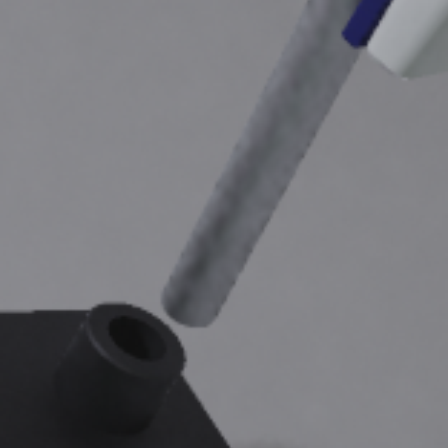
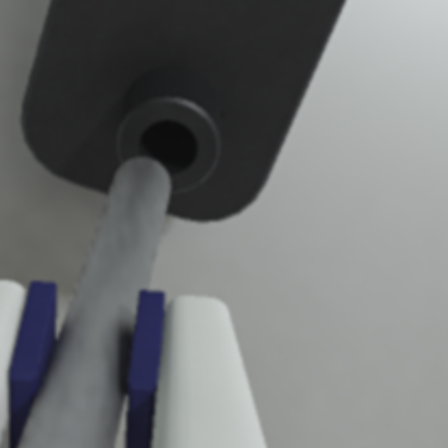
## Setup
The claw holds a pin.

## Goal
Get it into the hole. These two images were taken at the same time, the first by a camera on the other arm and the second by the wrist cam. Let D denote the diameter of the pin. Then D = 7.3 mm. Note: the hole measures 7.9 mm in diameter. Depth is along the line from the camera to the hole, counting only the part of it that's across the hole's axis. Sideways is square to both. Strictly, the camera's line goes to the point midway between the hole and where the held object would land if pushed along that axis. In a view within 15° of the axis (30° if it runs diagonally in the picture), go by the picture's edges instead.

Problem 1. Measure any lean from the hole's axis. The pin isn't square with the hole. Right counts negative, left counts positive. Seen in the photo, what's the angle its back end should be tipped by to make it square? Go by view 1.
-2.9°
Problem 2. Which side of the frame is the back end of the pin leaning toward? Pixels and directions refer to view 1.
Left
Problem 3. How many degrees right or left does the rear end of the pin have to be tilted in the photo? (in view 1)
2.9° right.
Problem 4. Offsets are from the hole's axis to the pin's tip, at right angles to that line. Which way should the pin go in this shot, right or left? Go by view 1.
It should go left.
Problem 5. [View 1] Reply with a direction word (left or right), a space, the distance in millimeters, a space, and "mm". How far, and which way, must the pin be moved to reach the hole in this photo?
left 3.2 mm
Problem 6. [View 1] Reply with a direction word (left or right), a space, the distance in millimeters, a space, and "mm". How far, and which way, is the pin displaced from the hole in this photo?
right 3.2 mm
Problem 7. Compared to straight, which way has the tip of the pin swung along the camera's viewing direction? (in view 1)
Away from the camera
